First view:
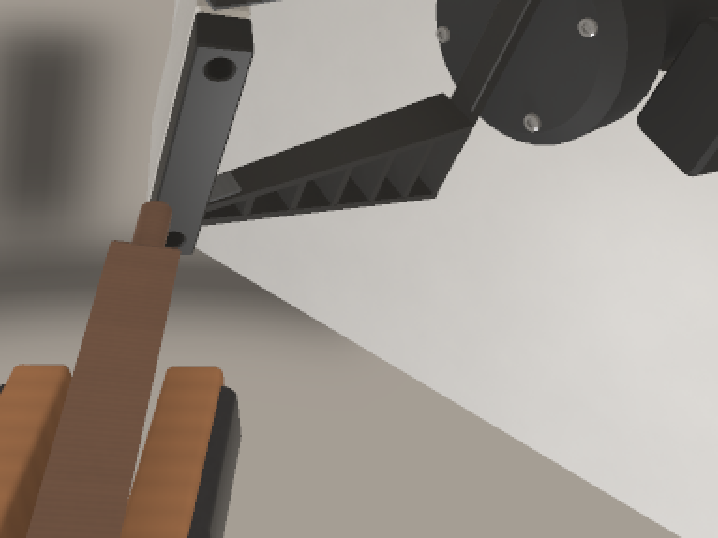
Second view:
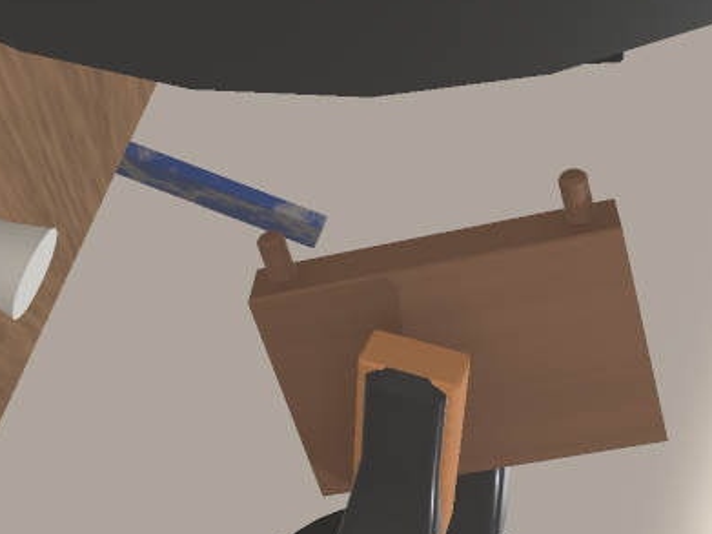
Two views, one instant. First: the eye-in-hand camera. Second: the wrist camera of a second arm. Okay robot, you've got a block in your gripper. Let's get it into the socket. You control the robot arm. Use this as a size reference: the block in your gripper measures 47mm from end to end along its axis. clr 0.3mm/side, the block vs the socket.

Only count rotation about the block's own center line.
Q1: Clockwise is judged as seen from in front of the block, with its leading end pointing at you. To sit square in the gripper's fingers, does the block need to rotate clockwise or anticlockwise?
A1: clockwise

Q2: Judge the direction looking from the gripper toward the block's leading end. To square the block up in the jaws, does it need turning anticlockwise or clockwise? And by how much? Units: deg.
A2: 16 degrees anticlockwise
